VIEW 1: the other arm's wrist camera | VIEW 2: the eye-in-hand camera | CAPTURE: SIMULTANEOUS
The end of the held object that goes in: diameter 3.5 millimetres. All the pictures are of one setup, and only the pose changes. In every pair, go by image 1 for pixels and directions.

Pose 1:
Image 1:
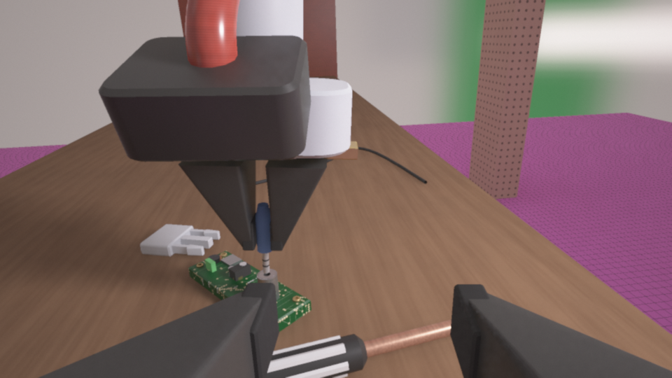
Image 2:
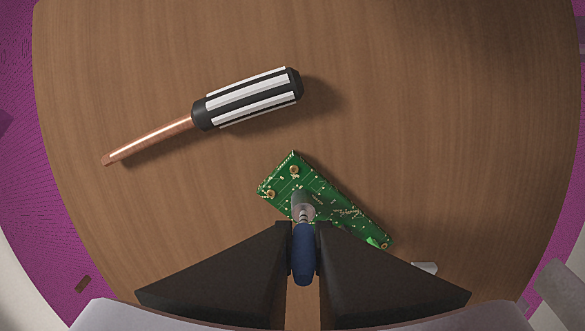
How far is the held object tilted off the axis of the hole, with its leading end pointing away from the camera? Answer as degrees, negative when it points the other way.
+1
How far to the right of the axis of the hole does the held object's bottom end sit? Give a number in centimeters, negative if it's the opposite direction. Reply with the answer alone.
0.0
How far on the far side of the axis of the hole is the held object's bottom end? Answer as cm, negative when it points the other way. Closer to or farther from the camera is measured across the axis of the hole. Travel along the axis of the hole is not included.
-0.2
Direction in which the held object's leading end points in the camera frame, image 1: [-0.03, 0.93, 0.37]

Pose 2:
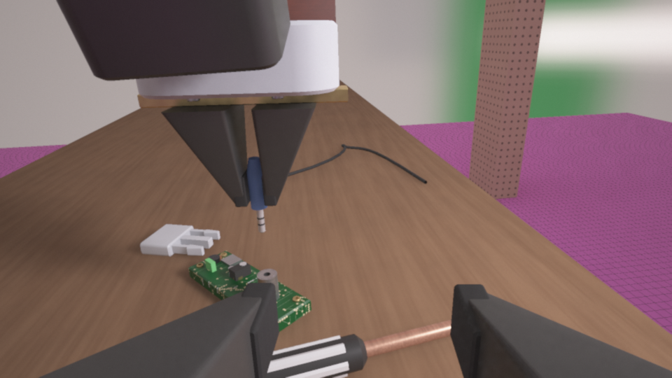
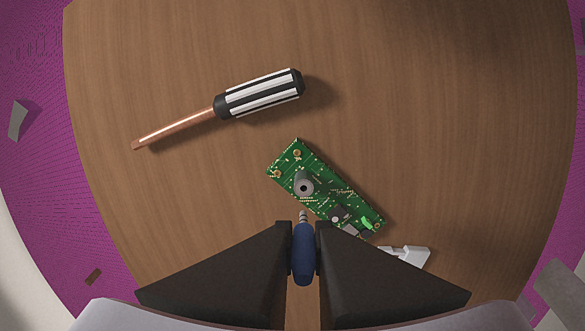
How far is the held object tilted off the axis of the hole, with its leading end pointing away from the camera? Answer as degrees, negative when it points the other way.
0
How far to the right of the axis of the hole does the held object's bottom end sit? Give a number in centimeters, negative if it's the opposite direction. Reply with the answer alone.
0.0
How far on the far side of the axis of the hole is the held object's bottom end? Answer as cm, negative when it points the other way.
0.0
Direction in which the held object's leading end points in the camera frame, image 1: [0.03, 0.93, 0.37]

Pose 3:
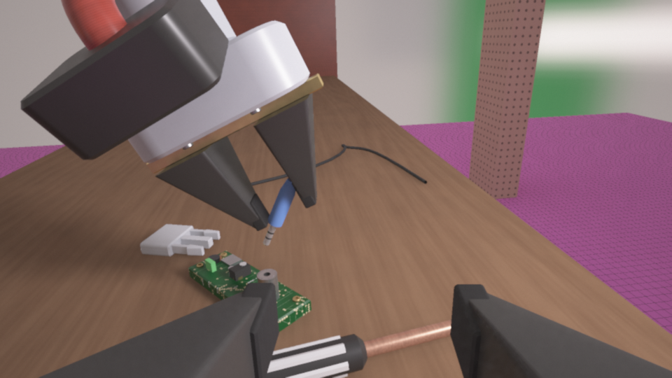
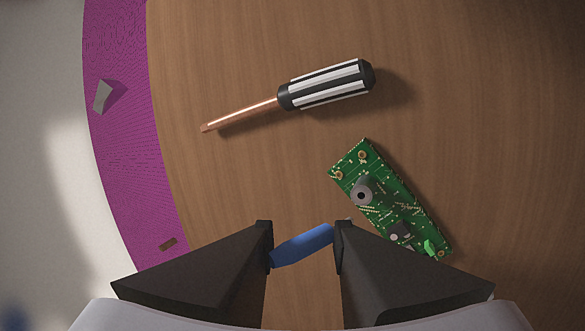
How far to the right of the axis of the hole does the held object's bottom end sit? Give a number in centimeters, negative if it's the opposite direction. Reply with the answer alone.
+0.1
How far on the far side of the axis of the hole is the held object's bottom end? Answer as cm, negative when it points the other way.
+0.4
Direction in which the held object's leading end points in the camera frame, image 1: [-0.40, 0.85, 0.33]

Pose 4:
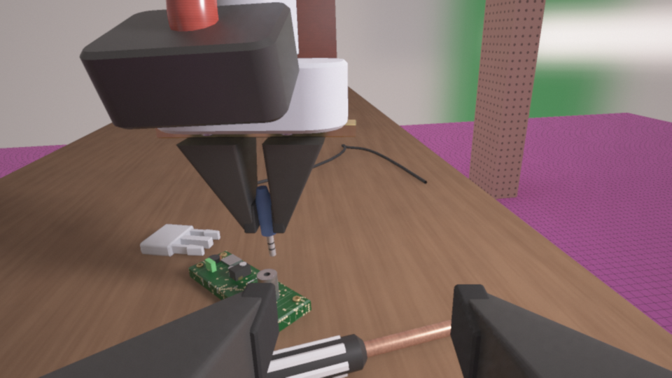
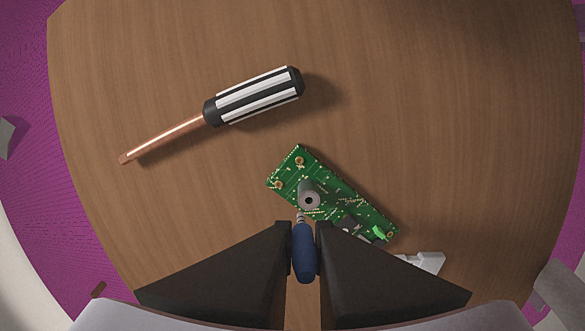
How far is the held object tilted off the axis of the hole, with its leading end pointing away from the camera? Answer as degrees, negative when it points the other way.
+2
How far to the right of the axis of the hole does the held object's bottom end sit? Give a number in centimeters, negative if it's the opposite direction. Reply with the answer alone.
+0.4
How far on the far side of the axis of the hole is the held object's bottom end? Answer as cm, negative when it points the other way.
+0.1
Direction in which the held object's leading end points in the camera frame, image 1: [0.07, 0.91, 0.40]

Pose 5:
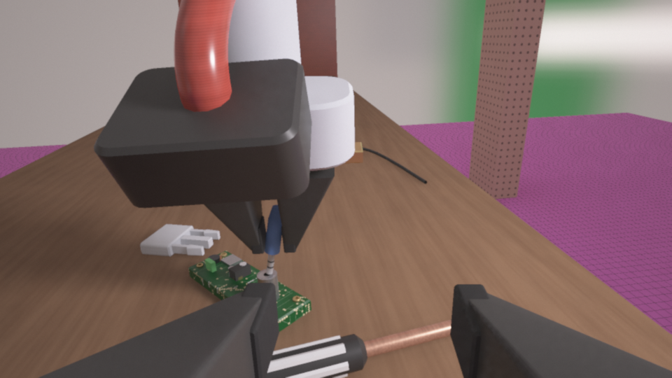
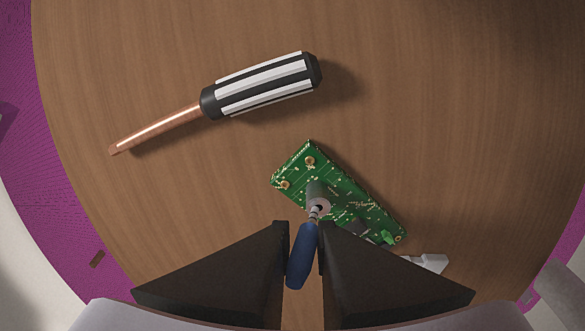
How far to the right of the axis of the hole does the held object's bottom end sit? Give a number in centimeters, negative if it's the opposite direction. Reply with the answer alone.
+0.1
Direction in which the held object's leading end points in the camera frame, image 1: [-0.17, 0.92, 0.35]

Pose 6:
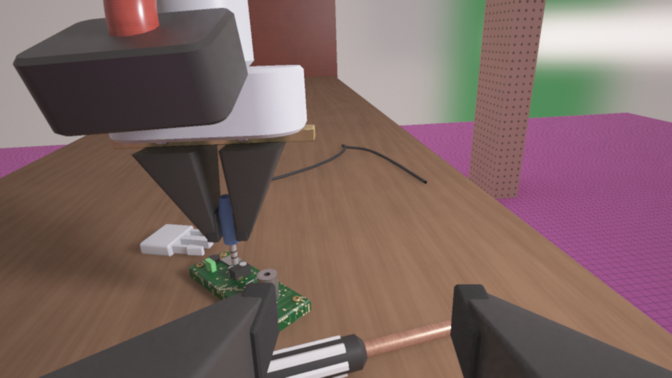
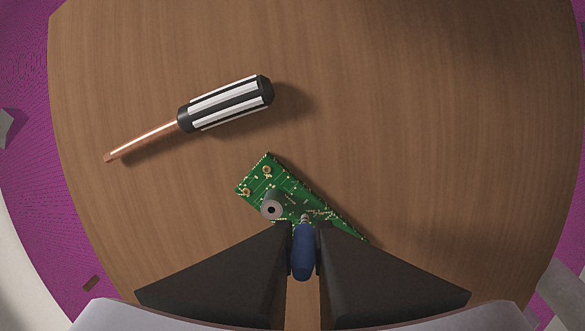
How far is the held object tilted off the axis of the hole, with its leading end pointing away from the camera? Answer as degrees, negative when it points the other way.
+4
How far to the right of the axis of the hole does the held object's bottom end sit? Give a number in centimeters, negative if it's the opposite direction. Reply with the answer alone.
-1.6
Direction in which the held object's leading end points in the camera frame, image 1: [0.01, 0.91, 0.43]
